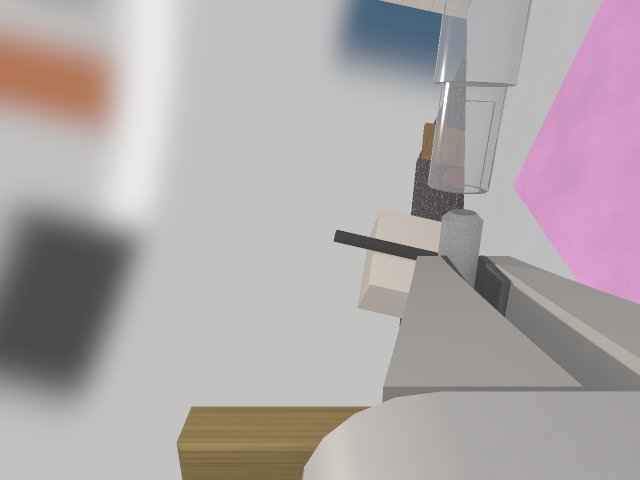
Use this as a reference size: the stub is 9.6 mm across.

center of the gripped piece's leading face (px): (457, 188)
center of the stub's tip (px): (463, 212)
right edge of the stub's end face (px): (476, 213)
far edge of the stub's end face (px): (463, 209)
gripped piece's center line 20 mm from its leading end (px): (471, 100)
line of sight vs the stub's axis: 76°
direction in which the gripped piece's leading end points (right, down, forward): [-0.05, 0.95, 0.32]
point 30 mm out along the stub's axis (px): (479, 79)
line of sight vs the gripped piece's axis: 80°
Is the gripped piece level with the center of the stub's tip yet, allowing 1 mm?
no
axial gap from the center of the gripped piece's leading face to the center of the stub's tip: 5.7 mm
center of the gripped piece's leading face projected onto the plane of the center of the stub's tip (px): (454, 211)
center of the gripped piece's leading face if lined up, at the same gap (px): (466, 189)
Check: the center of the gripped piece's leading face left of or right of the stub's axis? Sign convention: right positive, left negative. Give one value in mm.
-1.9
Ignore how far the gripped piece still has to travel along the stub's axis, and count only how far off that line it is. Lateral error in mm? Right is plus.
-1.9 mm
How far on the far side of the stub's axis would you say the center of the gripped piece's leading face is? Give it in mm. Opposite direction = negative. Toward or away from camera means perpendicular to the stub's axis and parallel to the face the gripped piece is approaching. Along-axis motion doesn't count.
+0.4
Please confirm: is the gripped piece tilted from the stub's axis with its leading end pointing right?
no
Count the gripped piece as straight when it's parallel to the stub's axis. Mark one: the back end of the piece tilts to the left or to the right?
right
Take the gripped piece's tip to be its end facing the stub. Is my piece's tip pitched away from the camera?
No.
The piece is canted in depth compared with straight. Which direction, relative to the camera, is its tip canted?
Toward the camera
